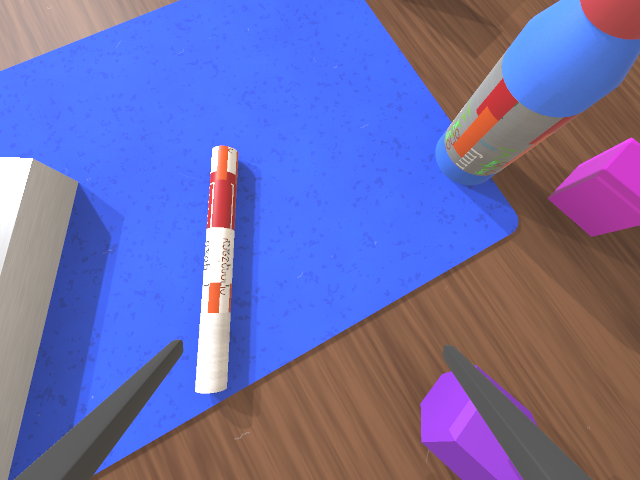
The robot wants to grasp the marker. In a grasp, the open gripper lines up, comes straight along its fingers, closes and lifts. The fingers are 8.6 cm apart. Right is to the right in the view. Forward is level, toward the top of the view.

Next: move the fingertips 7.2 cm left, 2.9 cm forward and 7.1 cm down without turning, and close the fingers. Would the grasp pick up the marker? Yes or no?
Yes

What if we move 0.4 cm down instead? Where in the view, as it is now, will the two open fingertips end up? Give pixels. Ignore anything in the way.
(187, 344) and (438, 349)

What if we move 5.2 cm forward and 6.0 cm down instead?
(238, 234) and (389, 237)

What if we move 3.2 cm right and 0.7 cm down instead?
(281, 342) and (522, 347)

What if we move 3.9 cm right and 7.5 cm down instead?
(306, 327) and (453, 330)
